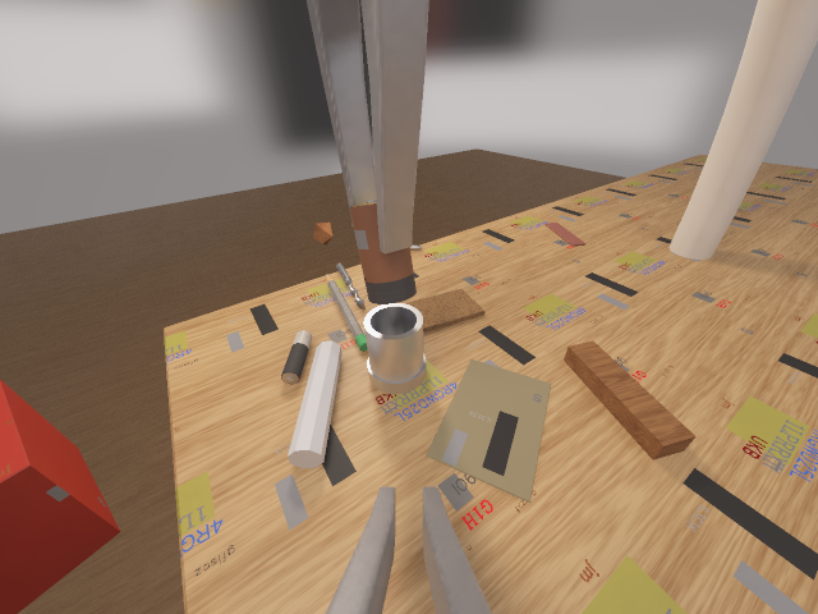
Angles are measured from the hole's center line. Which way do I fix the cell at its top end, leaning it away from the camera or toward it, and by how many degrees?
Toward the camera, 14.9°
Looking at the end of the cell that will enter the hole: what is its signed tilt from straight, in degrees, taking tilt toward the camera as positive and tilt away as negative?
14.9°
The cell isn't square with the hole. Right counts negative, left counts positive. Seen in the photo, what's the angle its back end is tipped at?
5.7°
